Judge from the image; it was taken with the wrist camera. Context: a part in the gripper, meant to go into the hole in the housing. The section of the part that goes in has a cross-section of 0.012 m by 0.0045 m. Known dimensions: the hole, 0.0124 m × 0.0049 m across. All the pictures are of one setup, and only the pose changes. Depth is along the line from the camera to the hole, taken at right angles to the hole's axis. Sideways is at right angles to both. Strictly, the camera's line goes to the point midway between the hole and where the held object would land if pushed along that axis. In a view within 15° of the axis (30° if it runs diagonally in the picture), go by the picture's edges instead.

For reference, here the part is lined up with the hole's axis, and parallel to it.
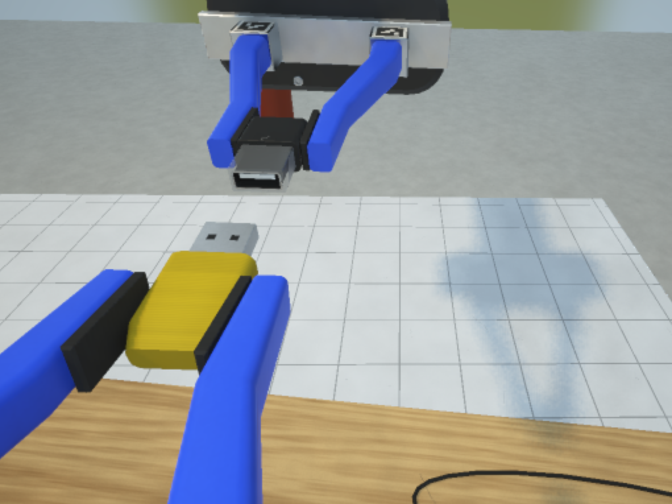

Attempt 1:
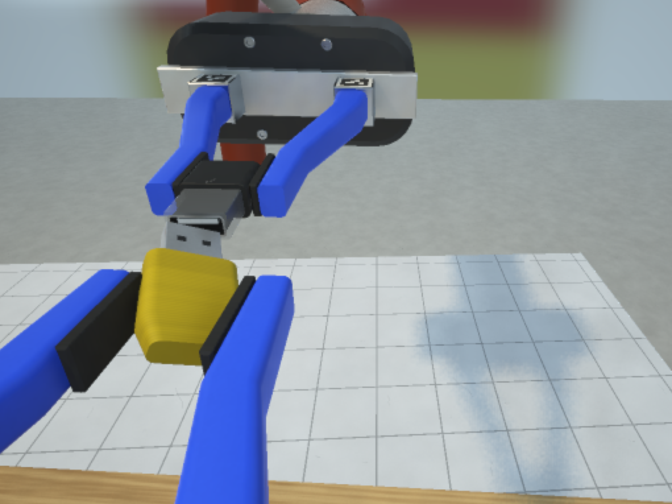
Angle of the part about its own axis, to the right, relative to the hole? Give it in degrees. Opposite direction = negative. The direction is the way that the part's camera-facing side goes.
28
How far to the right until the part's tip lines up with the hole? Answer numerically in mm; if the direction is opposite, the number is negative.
0.1
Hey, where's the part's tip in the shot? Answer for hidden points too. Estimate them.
[191, 233]

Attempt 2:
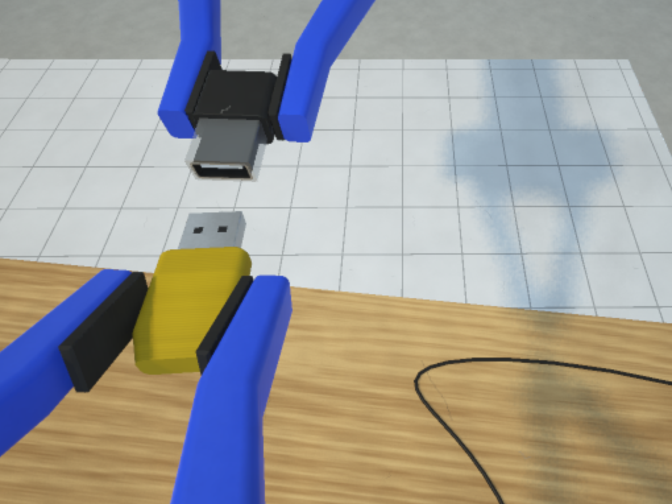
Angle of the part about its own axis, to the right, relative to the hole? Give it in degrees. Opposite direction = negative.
0
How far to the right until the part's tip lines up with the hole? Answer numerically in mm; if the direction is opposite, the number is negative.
-2.1
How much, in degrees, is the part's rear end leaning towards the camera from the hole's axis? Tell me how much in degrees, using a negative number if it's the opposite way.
12
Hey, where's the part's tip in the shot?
[218, 218]

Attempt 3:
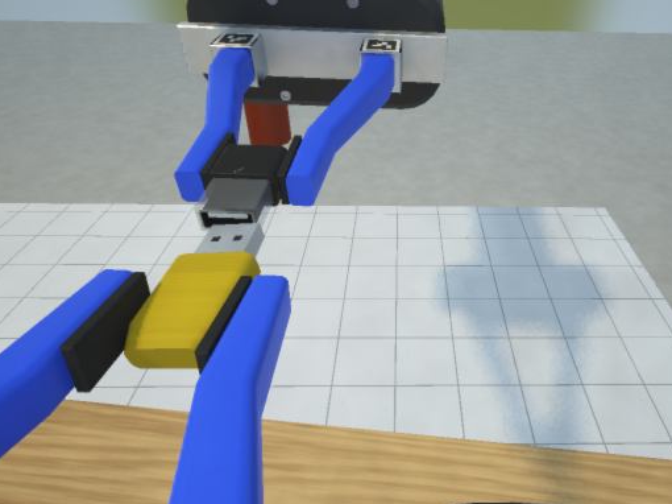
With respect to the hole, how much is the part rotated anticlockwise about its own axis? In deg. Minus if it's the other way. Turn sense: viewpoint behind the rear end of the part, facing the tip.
8
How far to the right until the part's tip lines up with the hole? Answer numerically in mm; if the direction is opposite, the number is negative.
-3.4
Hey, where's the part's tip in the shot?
[239, 230]

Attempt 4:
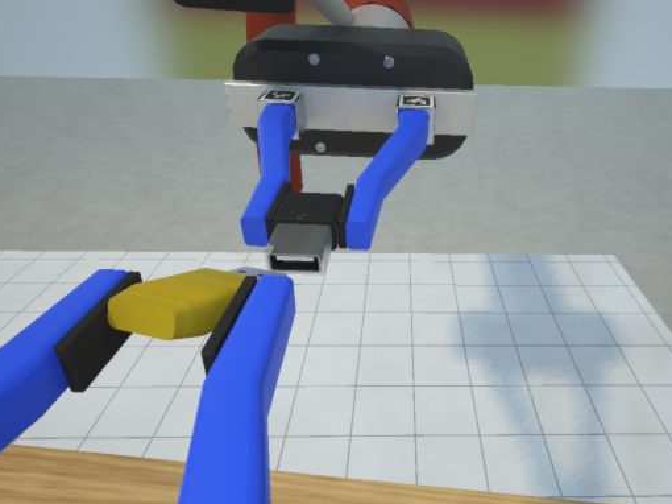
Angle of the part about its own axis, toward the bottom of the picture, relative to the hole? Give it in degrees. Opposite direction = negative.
0
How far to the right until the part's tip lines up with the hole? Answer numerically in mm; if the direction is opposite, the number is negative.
5.3
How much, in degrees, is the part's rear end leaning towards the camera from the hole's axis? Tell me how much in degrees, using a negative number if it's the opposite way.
19
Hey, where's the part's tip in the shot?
[265, 278]

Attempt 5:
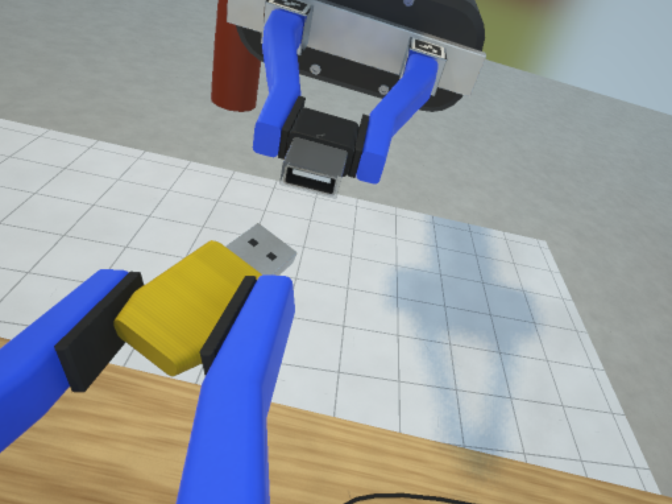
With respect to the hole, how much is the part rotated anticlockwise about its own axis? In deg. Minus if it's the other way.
-10
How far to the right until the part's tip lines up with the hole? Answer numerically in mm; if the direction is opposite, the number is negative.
2.8
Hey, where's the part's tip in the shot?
[275, 242]

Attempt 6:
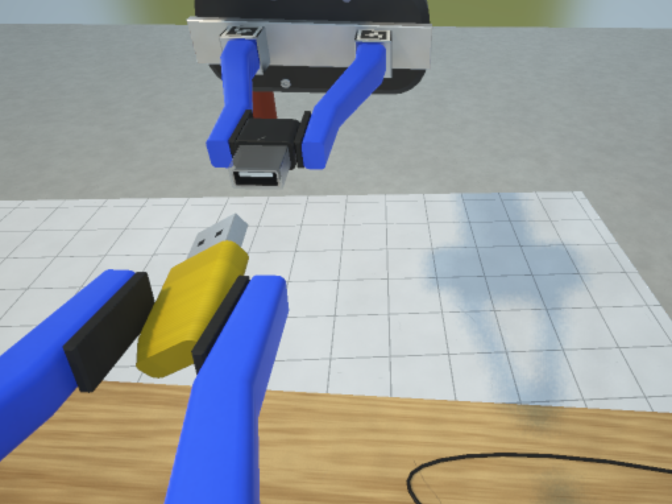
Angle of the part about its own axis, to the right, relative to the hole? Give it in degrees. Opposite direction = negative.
-31
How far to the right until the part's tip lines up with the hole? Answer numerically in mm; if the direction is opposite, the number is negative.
2.4
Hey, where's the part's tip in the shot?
[223, 228]

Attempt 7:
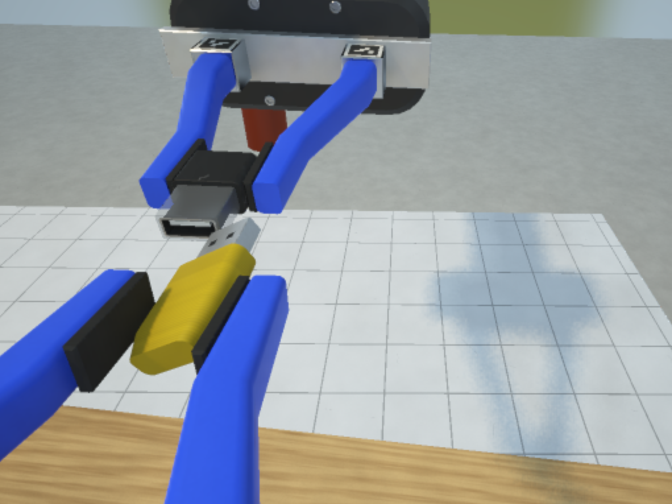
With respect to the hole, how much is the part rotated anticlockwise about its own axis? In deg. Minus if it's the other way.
29
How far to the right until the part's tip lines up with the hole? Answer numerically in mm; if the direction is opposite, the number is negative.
-9.4
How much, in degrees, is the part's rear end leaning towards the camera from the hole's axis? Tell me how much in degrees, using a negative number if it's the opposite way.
0
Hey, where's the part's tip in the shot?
[236, 231]
